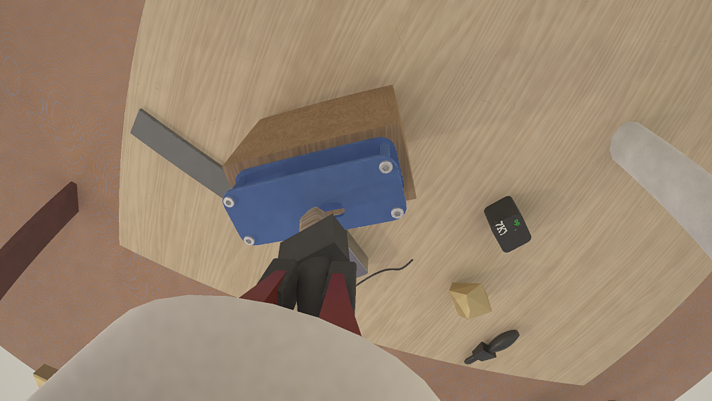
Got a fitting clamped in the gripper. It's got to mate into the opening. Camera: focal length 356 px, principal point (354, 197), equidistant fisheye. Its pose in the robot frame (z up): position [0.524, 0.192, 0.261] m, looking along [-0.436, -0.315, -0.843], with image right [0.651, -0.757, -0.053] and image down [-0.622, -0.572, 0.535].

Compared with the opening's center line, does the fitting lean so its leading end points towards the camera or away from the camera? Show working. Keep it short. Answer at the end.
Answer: Leading end at (313, 211)
50 mm back along its center line: (312, 278)
If it were straight, that would be at (296, 280)
The difference has a component of 5.4 px towards the camera
At about 1.67 px/mm, that's 5.4 / 1.67 = 3.2 mm
Its rear end leans asin(3.2 / 50) = 4° that way, so its leading end points away from the camera
=> away
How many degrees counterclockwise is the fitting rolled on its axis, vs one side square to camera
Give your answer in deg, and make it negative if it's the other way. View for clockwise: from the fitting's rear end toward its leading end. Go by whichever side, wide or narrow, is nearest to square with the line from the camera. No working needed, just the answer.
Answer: +36
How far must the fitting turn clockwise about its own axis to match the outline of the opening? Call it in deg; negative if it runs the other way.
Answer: +16
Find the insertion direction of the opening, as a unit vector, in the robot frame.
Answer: [0.00, 0.00, -1.00]
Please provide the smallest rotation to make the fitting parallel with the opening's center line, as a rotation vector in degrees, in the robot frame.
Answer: [-4, -7, 0]
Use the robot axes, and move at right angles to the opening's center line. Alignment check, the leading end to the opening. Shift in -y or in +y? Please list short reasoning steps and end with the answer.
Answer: Move right ≈ 8.8 mm, along [0.46, -0.89, 0.00]
Move away from the camera ≈ -0.3 mm, along [-0.89, -0.46, 0.00]
y: 8.8 × -0.89 + -0.3 × -0.46 = -7.7 mm
=> -y
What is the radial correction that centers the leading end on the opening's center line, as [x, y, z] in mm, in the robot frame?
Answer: [4.3, -7.7, 0.0]
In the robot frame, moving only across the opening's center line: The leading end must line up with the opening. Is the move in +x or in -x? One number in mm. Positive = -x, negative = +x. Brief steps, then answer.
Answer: Move right ≈ 8.8 mm, along [0.46, -0.89, 0.00]
Move away from the camera ≈ -0.3 mm, along [-0.89, -0.46, 0.00]
x: 8.8 × 0.46 + -0.3 × -0.89 = 4.3 mm
=> -4.3
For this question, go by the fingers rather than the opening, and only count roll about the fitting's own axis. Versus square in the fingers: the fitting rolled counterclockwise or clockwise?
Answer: counterclockwise
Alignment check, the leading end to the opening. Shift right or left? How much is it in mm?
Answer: right, 8.8 mm
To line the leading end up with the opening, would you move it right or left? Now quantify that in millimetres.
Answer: right, 8.8 mm
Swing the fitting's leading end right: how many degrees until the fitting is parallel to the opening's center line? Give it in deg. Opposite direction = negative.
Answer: +7
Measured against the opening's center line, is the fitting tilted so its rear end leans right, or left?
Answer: right
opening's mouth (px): (331, 210)
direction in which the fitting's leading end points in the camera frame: [-0.08, -0.50, 0.86]
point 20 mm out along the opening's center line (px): (326, 234)
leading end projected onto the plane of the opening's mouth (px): (314, 207)
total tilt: 8 deg
